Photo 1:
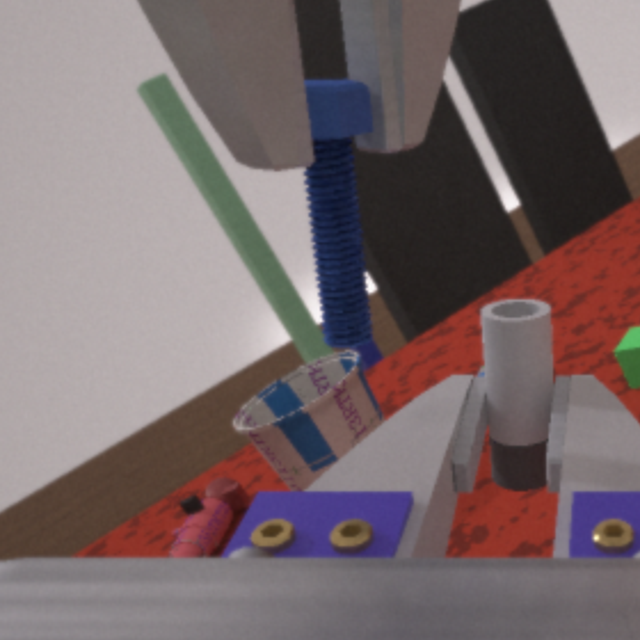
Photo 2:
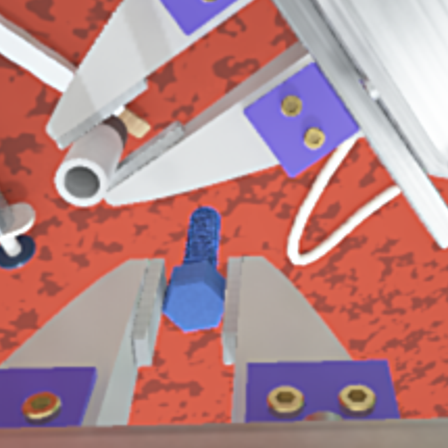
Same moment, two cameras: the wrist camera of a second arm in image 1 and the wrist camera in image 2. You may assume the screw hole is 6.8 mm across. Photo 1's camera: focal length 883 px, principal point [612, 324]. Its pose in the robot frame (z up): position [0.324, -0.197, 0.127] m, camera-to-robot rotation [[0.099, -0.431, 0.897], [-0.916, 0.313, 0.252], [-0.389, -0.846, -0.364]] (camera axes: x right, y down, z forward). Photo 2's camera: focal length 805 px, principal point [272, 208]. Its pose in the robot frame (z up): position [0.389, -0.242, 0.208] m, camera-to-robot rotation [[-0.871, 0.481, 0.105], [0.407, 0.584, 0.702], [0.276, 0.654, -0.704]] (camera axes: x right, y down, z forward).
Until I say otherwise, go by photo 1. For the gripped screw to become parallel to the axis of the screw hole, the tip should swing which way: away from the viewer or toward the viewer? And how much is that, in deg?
toward, 1°
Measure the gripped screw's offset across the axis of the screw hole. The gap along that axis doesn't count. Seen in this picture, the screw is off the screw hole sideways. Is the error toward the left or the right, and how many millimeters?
Toward the left, 22 mm
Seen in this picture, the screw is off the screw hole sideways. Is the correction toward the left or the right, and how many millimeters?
Toward the right, 22 mm
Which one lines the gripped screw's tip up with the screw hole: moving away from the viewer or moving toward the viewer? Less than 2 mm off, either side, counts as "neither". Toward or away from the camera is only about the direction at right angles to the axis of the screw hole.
away
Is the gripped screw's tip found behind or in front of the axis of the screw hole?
in front
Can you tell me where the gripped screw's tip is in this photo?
[348, 340]
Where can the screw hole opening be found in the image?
[515, 309]
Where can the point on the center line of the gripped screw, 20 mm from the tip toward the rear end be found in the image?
[330, 178]
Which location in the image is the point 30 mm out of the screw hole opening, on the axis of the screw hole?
[504, 86]
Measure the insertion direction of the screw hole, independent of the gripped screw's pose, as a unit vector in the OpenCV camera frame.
[0.01, 0.94, 0.33]
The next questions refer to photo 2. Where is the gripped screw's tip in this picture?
[205, 219]
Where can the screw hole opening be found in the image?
[81, 182]
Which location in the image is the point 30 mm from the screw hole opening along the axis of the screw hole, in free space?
[42, 263]
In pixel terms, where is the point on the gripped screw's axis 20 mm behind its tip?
[198, 272]
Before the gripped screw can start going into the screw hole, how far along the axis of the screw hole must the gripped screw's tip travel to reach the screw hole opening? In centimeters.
0.1 cm
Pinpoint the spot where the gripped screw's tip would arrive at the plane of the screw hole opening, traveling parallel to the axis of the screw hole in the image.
[205, 216]
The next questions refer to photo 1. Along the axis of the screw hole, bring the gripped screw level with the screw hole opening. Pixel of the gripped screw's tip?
[350, 349]
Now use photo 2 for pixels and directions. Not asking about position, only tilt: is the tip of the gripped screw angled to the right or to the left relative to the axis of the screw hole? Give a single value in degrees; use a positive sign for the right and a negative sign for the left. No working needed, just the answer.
0
